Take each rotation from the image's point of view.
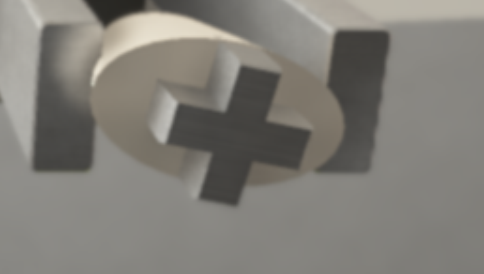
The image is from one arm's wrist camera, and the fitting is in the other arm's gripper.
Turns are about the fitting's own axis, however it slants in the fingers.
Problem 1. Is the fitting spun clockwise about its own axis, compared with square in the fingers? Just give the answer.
yes
